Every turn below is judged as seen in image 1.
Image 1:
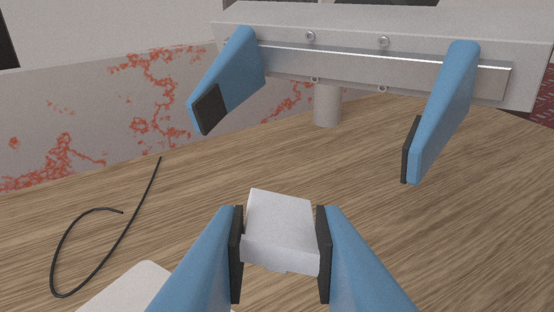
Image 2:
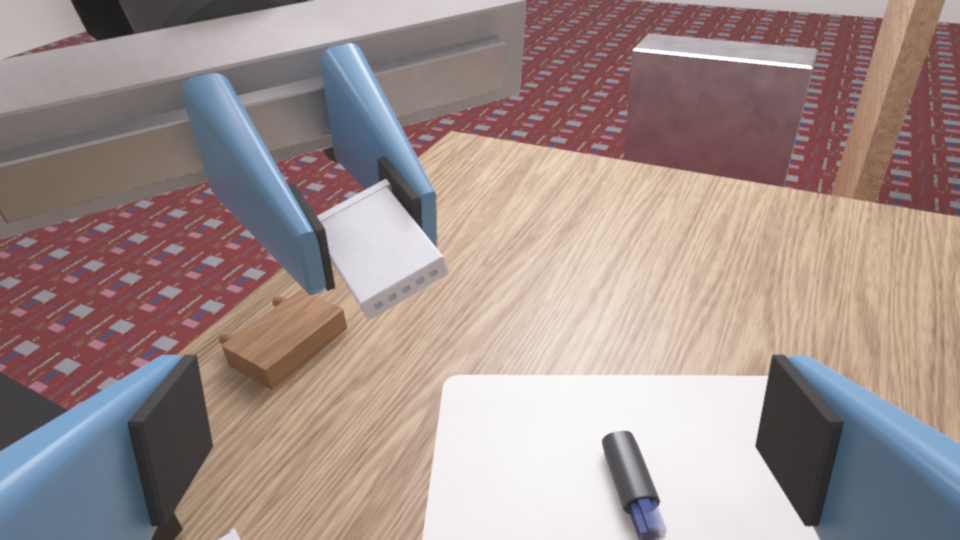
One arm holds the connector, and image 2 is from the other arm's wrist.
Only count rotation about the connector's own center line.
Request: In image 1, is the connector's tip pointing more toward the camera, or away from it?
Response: Away
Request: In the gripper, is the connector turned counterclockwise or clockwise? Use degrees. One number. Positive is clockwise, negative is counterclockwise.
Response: 13.9
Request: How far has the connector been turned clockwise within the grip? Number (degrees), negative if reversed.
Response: 13.9
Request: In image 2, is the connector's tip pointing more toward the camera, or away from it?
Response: Toward
